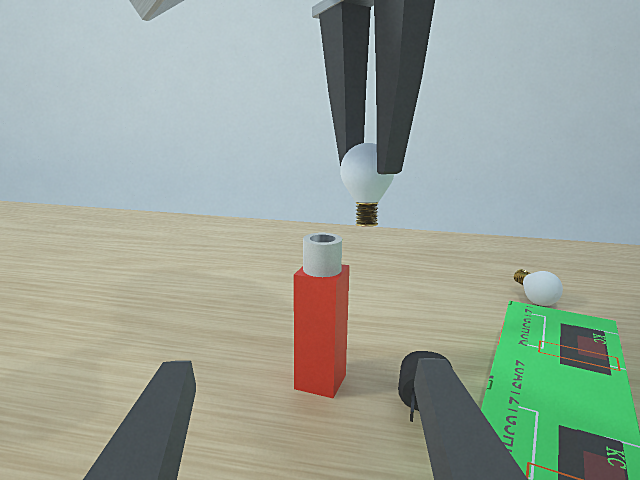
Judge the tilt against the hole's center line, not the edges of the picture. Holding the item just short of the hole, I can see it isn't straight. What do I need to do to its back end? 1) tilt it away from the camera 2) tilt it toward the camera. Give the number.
2
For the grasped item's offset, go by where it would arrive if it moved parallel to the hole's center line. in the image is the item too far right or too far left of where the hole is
too far right
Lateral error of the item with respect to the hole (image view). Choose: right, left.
Right
